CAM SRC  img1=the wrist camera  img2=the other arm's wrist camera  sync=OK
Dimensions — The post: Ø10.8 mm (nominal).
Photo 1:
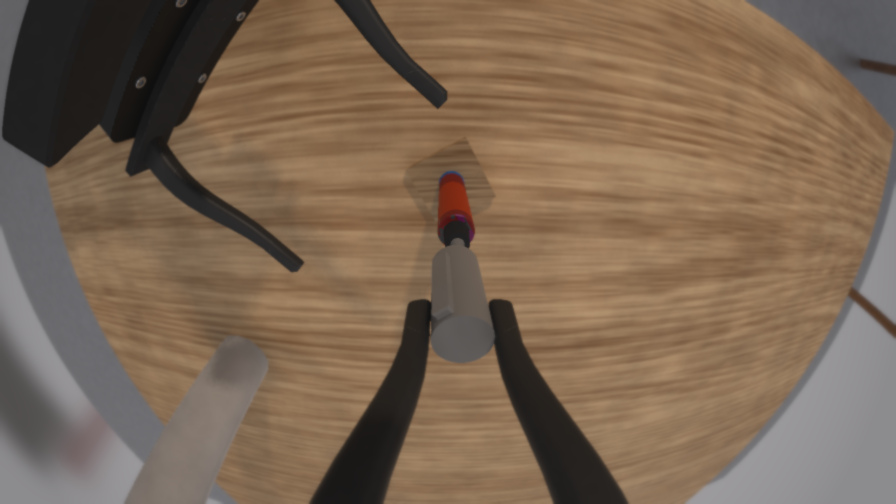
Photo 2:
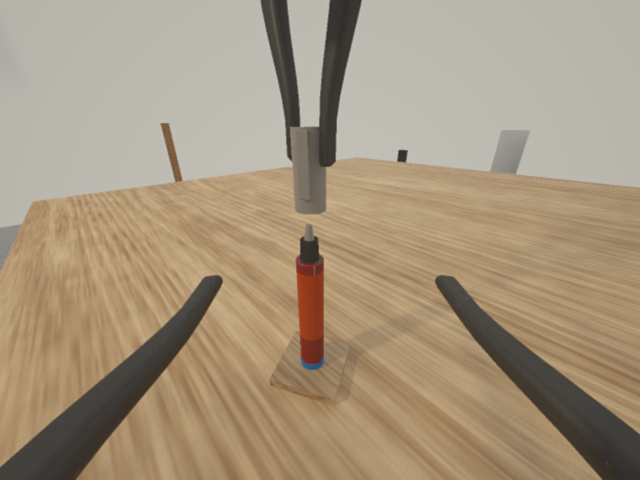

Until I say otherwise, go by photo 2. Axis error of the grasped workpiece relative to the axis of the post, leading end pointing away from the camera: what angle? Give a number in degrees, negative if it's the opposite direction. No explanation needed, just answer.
-1
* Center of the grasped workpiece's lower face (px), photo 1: [455, 265]
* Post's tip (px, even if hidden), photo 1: [458, 253]
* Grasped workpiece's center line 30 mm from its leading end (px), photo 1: [460, 321]
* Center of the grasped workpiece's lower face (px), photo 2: [310, 209]
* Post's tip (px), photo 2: [308, 225]
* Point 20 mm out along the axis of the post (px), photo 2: [307, 186]
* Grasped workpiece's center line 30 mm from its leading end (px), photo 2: [308, 145]
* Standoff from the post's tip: 8 mm
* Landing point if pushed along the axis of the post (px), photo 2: [311, 225]
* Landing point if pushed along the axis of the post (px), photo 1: [454, 254]
